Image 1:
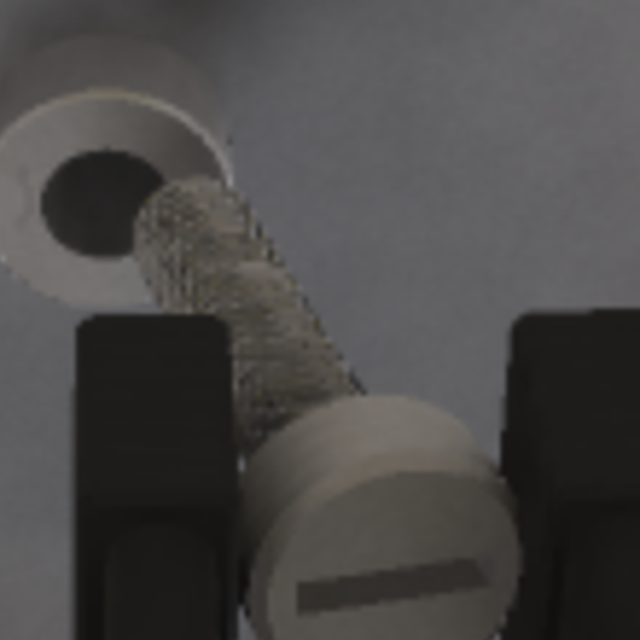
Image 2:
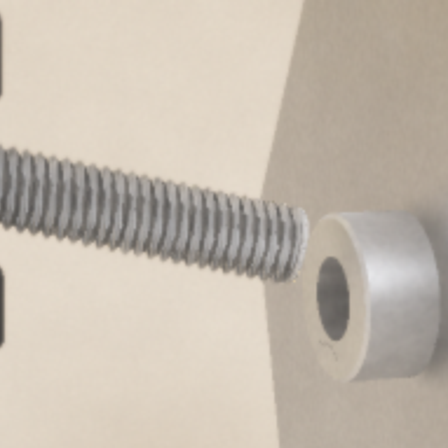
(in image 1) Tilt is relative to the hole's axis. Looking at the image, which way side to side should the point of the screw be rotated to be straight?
Right

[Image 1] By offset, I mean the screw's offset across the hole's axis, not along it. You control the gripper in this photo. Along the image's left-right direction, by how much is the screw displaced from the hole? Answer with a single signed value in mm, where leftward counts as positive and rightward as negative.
-5.4 mm

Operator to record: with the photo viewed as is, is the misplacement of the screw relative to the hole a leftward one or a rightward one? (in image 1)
Rightward

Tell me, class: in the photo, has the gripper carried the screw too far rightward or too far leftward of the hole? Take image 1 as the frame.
It has carried it too far rightward.

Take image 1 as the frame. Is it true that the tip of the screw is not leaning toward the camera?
Yes
